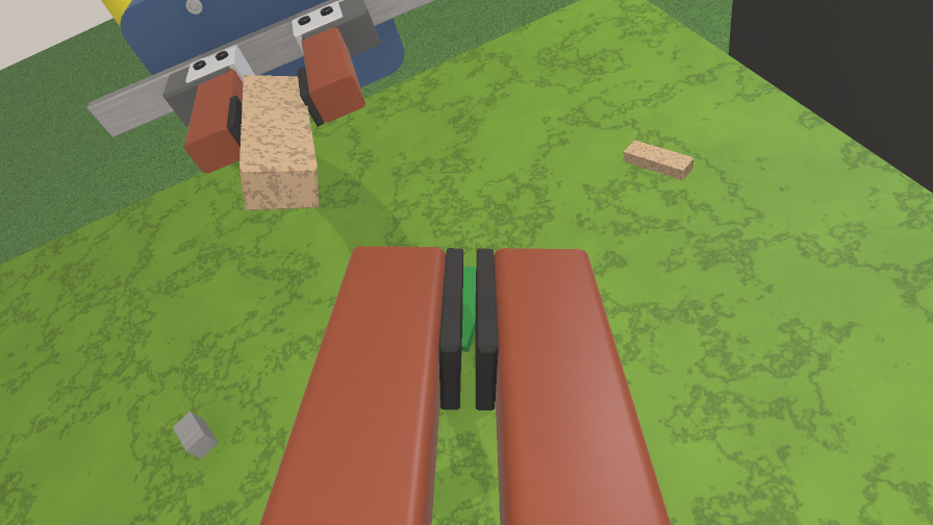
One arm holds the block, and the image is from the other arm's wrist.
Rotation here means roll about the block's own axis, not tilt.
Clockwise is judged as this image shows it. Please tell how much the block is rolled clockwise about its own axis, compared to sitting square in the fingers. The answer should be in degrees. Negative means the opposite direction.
25.5

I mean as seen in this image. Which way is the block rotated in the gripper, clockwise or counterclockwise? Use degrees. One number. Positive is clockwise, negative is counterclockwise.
25.5
